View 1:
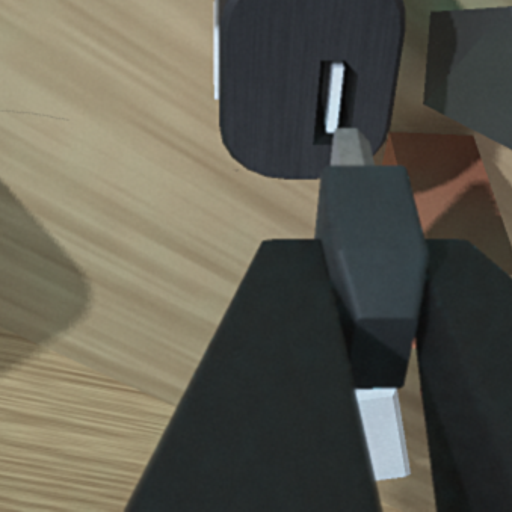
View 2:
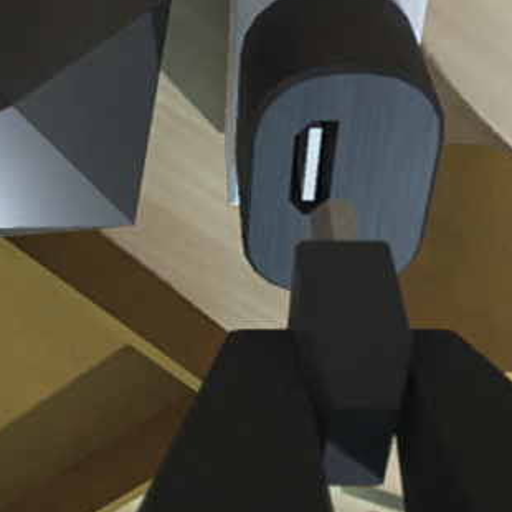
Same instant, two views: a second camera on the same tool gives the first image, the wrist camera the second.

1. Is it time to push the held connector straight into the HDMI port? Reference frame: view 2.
Yes. It's lined up and straight, so push it straight in.
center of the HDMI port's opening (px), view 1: [335, 104]
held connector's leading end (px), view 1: [347, 170]
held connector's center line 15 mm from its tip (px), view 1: [363, 257]
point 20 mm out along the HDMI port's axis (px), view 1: [352, 204]
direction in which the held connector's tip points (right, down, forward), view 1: [-0.03, -0.61, 0.79]
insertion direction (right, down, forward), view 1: [-0.02, -0.61, 0.79]
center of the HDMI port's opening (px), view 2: [312, 169]
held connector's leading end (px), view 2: [325, 245]
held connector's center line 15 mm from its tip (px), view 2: [340, 341]
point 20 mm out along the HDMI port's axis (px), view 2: [331, 278]
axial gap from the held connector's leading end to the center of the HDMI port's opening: 1.41 cm
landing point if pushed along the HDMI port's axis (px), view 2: [312, 171]
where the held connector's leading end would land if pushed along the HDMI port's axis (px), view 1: [335, 102]

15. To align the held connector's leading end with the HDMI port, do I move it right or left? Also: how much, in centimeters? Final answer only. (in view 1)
0.00 cm
